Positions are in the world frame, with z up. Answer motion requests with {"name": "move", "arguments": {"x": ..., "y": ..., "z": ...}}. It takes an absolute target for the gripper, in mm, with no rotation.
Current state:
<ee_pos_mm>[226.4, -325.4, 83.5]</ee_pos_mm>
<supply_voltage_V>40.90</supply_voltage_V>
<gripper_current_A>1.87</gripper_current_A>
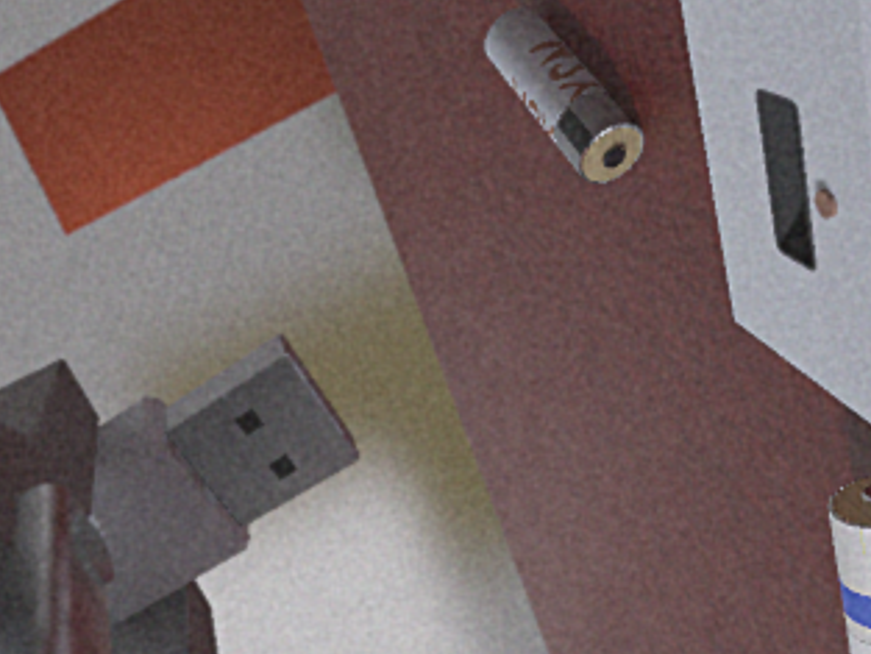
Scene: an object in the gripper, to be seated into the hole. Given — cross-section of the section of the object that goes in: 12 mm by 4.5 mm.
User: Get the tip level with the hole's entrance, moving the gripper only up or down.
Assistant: {"name": "move", "arguments": {"x": 226.4, "y": -325.4, "z": 47.9}}
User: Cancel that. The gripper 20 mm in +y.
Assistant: {"name": "move", "arguments": {"x": 226.4, "y": -305.4, "z": 83.5}}
